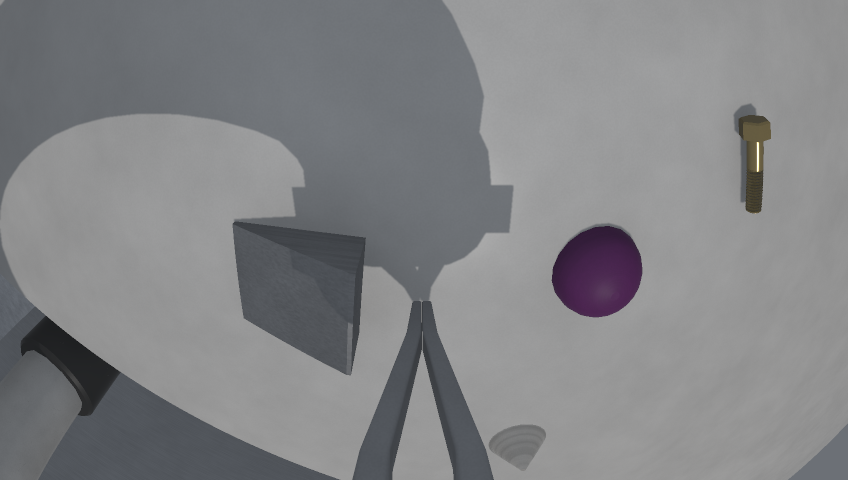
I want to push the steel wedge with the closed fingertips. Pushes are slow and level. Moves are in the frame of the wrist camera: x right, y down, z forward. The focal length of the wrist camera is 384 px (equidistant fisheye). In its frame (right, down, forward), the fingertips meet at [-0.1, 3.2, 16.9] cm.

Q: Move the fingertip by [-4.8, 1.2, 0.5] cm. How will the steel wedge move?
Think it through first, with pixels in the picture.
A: The push goes from [421, 311] to [321, 331].
In the picture, it goes mostly left.
The center of mass is at [310, 295].
The push's line passes below the center of mass.
Pushing left, below the center of mass, turns it clockwise.
Answer: It slides, and turns clockwise by about 30° (seen from above).
